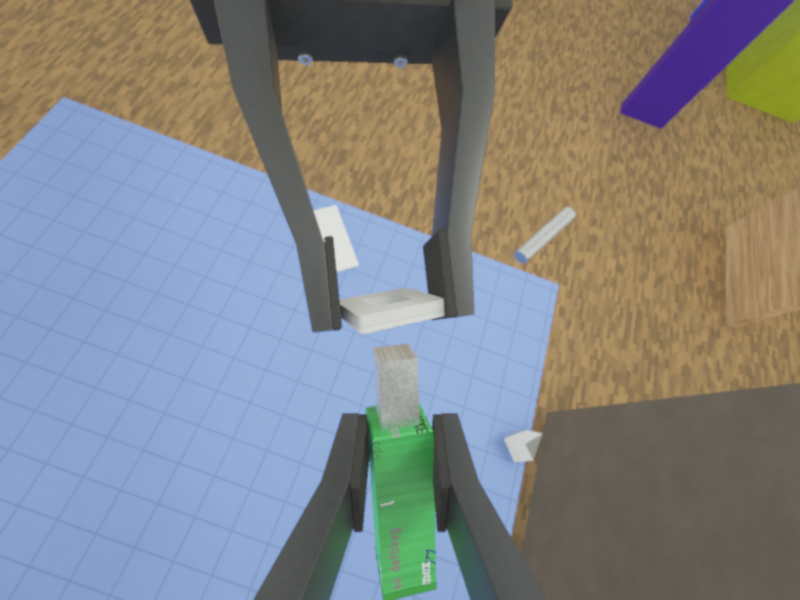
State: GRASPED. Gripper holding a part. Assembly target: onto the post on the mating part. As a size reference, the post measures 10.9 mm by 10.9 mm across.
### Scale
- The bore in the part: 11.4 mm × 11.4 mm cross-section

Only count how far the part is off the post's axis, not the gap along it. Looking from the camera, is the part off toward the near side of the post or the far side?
Far side
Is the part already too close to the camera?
No
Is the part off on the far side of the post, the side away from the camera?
Yes
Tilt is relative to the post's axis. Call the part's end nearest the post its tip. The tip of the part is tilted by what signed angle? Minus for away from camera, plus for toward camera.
+3.1°
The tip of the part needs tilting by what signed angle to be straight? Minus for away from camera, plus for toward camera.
-3.1°
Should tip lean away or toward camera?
away
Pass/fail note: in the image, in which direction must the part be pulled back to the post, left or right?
Right
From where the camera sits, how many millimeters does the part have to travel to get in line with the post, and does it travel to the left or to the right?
1.2 mm, to the right
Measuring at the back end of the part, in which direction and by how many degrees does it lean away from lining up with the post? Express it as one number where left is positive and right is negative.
+3.3°
